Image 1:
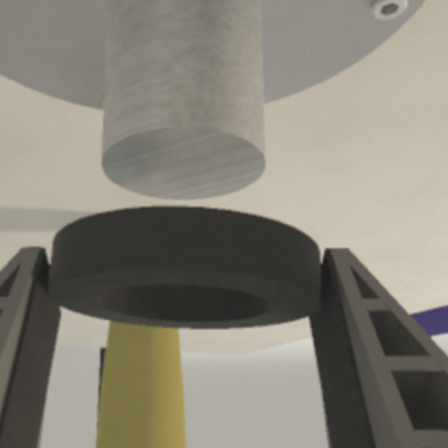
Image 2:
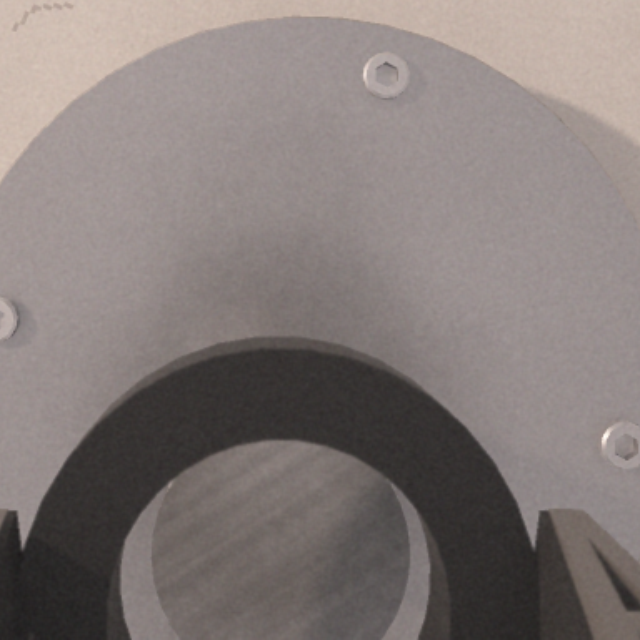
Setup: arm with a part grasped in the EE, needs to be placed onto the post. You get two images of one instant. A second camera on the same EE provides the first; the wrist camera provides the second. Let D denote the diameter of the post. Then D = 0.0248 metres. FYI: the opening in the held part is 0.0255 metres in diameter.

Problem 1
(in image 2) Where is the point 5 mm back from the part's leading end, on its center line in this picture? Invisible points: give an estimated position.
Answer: (278, 600)

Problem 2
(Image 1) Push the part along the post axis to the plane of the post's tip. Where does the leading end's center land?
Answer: (186, 175)

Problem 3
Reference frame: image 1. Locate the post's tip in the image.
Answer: (183, 168)

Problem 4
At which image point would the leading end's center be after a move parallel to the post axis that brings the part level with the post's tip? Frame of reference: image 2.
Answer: (276, 526)

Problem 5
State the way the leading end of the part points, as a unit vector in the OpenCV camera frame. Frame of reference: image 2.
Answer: [-0.04, 0.08, 1.00]

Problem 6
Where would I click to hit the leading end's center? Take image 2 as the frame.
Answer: (276, 576)

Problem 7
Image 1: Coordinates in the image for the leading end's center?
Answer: (185, 254)

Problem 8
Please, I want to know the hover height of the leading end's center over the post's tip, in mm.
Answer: 12.8

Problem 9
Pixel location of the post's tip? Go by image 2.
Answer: (280, 553)

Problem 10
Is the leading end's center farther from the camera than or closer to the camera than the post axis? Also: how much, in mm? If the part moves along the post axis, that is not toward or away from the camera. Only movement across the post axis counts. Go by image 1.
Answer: 2.5 mm farther

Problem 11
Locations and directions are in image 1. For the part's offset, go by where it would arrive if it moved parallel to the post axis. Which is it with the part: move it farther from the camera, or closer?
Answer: Move it closer to the camera, 2.5 mm.

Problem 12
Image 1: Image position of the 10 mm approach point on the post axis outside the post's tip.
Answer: (183, 231)

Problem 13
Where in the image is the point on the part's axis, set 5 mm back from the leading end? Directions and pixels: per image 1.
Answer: (184, 286)

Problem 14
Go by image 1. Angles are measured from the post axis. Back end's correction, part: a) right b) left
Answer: a

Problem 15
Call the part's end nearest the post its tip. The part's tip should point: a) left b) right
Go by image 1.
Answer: a

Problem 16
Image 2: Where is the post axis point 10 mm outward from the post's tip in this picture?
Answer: (281, 594)

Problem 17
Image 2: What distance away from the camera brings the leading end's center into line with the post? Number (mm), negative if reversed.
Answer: 2.5

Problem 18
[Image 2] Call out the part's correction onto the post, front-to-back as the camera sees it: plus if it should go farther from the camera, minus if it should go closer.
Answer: +2.5 mm

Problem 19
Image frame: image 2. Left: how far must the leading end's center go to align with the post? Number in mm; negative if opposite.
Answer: -0.4

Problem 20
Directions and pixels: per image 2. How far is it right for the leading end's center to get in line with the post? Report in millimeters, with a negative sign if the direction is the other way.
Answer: 0.4

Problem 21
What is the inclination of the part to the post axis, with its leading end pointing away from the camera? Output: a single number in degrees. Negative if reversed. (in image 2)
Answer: 0
